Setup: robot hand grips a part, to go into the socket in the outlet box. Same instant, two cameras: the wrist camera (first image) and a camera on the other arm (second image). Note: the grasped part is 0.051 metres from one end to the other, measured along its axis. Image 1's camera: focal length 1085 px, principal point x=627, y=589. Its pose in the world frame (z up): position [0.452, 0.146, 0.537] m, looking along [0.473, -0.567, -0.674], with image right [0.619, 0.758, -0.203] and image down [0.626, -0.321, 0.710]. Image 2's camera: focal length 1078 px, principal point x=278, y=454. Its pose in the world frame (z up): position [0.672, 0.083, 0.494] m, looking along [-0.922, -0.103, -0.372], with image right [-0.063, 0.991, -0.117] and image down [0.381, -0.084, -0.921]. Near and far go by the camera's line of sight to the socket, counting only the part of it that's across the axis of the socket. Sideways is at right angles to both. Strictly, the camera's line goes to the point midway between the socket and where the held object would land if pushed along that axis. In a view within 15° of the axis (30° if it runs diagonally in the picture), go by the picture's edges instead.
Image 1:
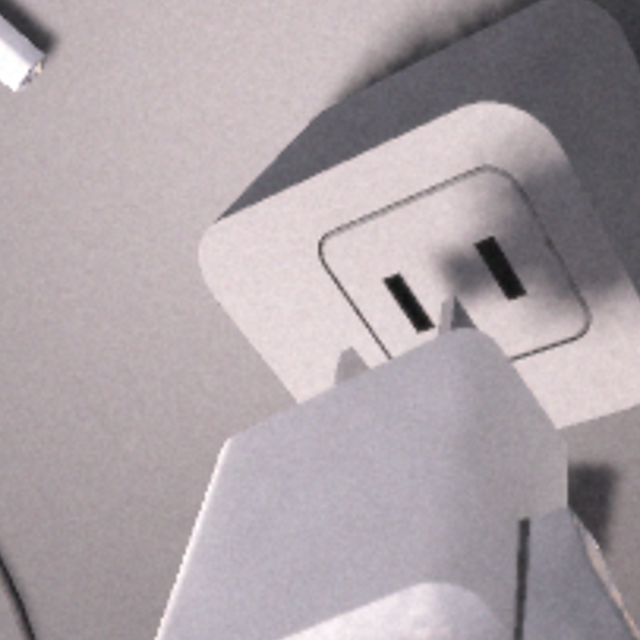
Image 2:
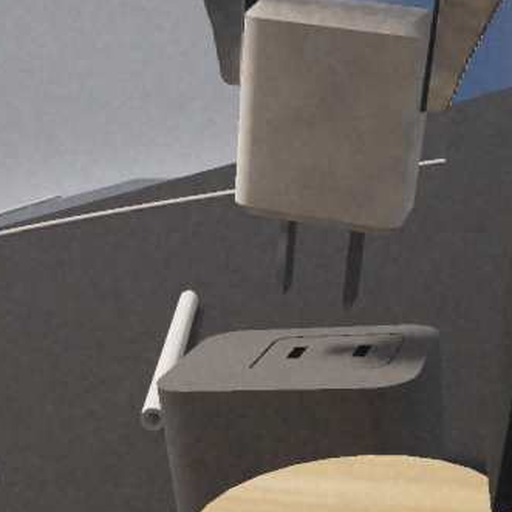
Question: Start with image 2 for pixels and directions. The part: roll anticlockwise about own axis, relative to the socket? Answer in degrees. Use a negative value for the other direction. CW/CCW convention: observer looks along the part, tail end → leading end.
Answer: 0.0
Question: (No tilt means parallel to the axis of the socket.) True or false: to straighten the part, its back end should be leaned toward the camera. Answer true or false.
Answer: false
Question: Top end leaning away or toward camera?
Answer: toward
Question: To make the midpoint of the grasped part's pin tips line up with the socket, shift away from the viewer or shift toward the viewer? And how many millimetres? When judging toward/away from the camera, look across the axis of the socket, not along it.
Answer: 0.0 mm
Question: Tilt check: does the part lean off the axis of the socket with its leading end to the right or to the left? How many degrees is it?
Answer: Left, 10.9°
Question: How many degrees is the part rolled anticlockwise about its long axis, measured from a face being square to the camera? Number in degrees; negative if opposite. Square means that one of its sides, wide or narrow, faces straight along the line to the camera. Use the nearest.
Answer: -12.1
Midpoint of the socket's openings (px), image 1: x=454, y=287
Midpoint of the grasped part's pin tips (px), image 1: x=414, y=345
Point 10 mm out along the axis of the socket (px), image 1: x=424, y=336
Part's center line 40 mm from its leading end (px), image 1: x=366, y=626
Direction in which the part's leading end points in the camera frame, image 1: [-0.04, -0.72, 0.70]
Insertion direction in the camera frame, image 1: [0.20, -0.71, 0.67]
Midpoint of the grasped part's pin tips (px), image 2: x=316, y=298
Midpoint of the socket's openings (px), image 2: x=329, y=351
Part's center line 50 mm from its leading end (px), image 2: x=344, y=9
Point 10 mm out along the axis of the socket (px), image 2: x=323, y=300
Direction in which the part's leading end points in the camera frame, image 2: [-0.07, 0.85, 0.51]
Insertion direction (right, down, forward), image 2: [0.12, 0.92, 0.37]
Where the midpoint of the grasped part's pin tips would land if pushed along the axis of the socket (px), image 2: x=321, y=352
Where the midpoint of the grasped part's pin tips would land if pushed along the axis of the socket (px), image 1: x=445, y=293
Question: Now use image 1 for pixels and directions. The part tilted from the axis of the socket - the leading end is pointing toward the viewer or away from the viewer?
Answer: Away
